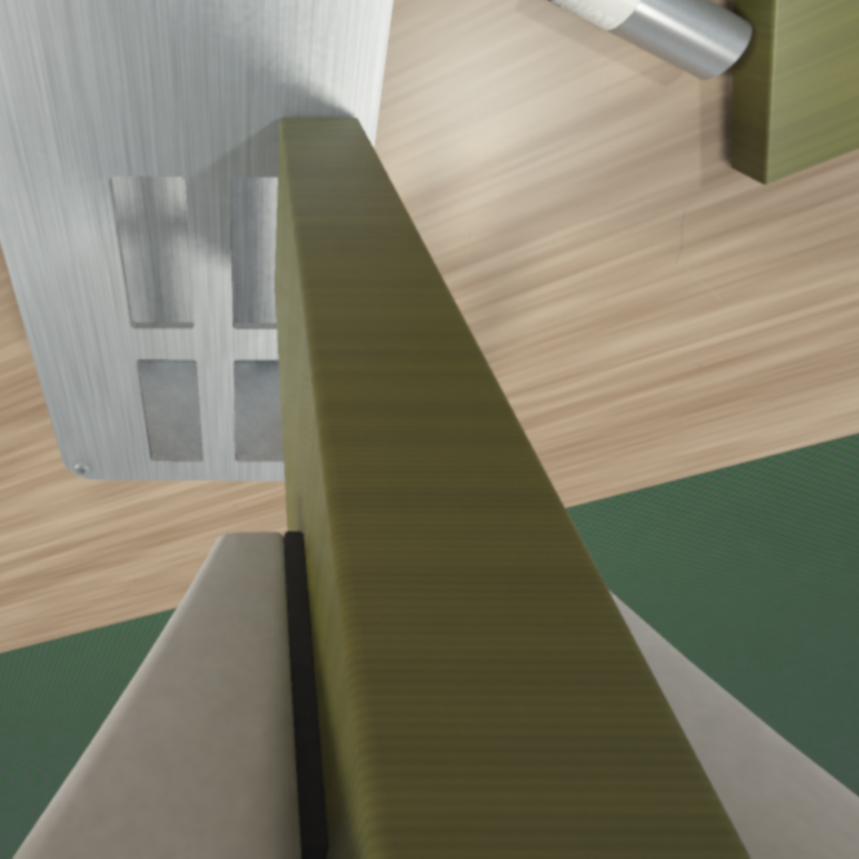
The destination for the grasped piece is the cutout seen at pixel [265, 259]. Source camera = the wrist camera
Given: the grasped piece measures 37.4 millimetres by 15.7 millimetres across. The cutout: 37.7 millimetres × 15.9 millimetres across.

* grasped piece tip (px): (313, 210)
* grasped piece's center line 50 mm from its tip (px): (339, 340)
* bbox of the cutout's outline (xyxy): [229, 177, 305, 329]
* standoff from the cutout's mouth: 2 mm
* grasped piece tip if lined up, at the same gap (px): (265, 263)
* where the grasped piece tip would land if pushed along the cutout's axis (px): (312, 207)
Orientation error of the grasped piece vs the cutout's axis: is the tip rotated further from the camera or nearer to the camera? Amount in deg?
0°
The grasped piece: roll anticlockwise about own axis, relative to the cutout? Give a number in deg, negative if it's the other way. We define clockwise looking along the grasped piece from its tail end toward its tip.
0
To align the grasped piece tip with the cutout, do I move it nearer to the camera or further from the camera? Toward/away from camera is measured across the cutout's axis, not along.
further
